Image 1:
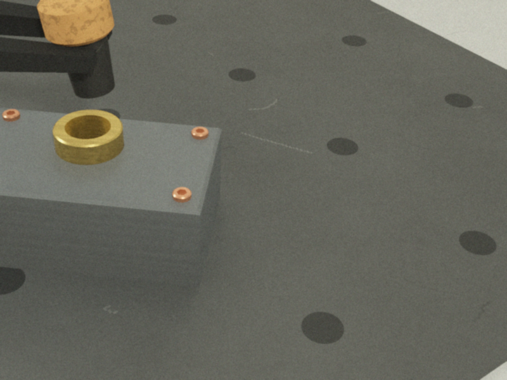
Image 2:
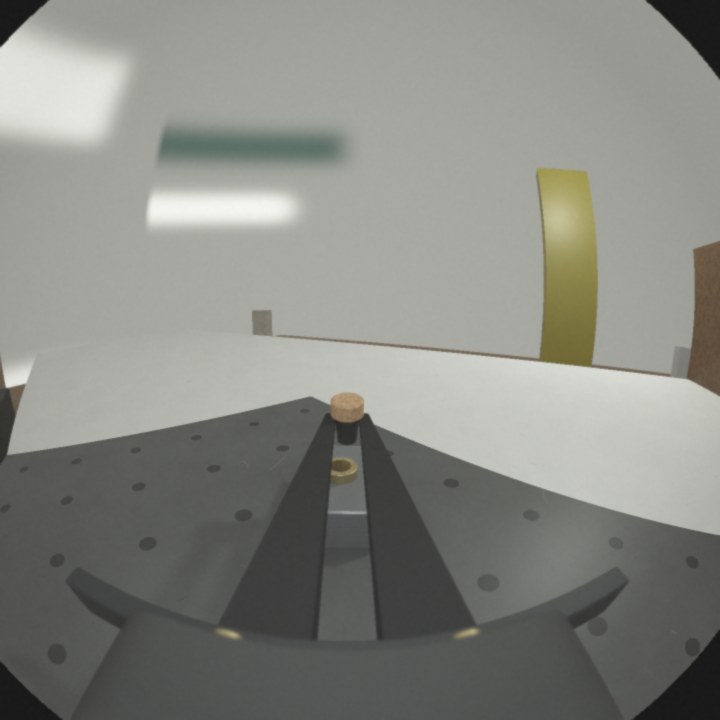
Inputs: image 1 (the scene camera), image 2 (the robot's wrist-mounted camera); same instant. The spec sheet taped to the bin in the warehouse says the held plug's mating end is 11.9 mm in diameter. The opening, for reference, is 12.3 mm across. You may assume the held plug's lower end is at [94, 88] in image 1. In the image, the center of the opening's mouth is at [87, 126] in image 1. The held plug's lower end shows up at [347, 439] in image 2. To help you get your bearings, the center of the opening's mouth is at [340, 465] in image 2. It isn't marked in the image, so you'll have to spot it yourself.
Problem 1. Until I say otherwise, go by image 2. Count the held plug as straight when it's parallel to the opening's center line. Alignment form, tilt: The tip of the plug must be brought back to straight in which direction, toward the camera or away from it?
The tip must be brought back 8° toward the camera.
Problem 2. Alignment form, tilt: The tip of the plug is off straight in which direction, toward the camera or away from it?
The tip is off straight by 8° away from the camera.
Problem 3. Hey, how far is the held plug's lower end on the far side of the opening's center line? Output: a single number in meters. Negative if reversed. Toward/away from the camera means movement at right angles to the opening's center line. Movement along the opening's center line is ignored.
0.0038
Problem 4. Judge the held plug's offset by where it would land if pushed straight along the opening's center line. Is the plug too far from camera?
Yes
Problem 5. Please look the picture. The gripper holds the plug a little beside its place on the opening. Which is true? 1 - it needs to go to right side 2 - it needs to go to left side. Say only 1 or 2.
2
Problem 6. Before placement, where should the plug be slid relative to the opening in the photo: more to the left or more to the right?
It should be slid more to the left.
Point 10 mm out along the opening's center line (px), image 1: [84, 94]
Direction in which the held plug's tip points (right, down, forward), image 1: [0.09, 0.80, 0.60]
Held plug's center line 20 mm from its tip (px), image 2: [347, 406]
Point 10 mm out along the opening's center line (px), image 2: [340, 449]
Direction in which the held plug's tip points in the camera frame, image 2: [-0.01, 0.95, 0.32]
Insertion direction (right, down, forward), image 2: [0.00, 0.98, 0.19]
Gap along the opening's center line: 0.0141 m
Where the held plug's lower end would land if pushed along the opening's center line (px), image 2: [347, 461]
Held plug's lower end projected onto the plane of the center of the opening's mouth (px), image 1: [99, 135]
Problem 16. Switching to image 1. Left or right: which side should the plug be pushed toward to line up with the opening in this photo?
left
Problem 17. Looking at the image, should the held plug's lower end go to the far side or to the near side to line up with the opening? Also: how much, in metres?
Far side, 0.0046 m
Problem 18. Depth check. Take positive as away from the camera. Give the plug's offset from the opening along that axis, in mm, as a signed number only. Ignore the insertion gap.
-4.6
